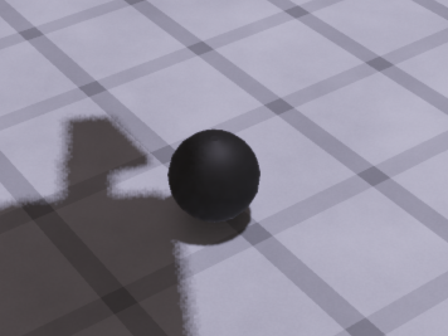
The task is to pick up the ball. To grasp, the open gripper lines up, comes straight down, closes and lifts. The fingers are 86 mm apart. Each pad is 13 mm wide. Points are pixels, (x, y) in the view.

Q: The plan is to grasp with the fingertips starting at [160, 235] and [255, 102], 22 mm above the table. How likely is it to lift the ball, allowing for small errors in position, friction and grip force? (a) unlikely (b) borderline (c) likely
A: b
